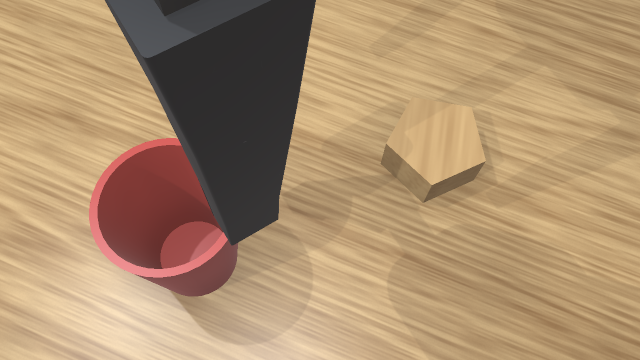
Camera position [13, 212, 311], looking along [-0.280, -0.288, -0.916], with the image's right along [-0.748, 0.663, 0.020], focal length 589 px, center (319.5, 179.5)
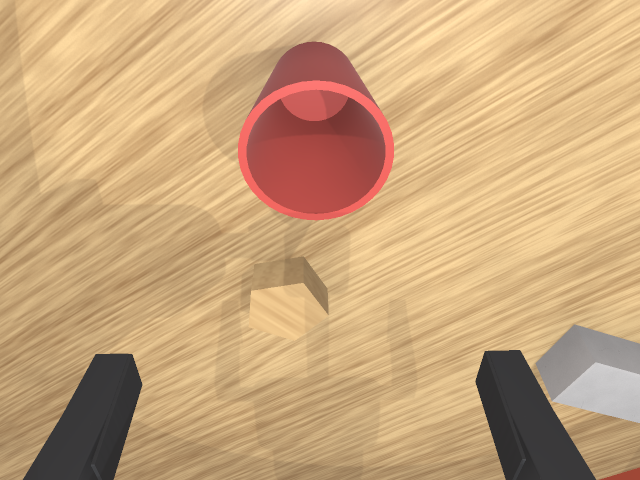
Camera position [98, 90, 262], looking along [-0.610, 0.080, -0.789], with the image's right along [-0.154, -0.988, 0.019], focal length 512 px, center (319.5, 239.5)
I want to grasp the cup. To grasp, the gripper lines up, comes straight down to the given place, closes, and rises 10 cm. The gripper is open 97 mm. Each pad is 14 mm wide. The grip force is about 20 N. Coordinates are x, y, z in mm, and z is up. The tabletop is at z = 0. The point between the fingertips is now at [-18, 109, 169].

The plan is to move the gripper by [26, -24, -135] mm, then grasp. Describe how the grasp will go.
It's held firmly, and lifts cleanly.
